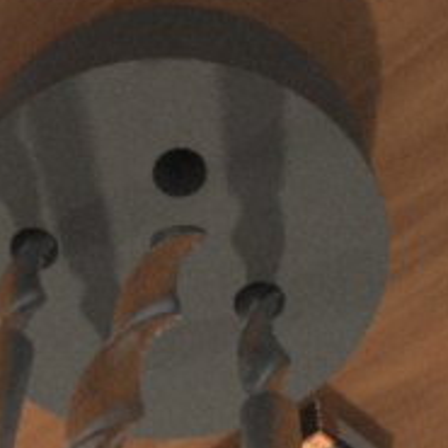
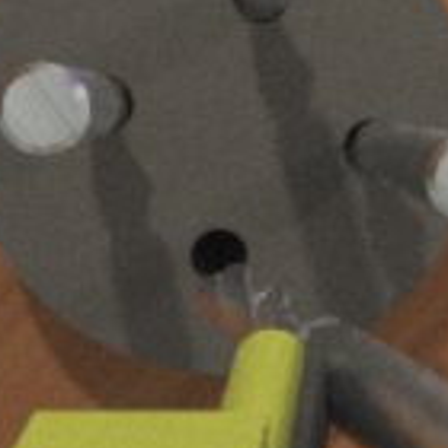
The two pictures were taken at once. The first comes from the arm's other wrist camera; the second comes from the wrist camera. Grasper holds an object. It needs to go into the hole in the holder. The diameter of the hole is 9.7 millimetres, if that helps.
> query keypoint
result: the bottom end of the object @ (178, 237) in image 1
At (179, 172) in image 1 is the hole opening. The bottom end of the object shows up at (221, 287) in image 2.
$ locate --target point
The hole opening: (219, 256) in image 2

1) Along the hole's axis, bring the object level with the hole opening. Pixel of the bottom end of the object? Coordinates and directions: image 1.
(180, 165)
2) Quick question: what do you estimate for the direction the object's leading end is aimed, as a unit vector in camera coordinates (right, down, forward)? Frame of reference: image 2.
[-0.34, -0.10, 0.93]
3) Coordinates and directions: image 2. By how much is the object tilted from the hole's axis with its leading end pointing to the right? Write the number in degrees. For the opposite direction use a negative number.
-10
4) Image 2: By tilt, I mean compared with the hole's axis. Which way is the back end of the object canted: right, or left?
It's canted right.
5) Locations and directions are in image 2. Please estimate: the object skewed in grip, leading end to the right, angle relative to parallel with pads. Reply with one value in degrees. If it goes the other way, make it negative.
-20
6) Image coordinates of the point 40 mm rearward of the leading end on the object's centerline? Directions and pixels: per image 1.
(114, 389)
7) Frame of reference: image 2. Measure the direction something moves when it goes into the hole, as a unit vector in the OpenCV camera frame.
[-0.16, -0.11, 0.98]
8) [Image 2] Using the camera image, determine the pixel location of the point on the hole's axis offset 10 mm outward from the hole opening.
(220, 264)
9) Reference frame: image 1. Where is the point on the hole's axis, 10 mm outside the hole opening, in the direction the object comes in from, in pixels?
(178, 199)
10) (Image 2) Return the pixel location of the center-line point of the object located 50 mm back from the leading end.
(310, 350)
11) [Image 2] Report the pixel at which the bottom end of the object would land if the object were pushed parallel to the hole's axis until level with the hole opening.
(219, 264)
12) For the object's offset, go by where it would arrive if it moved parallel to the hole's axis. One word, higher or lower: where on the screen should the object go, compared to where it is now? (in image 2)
higher
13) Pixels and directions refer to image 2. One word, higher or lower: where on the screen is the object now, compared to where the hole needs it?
lower
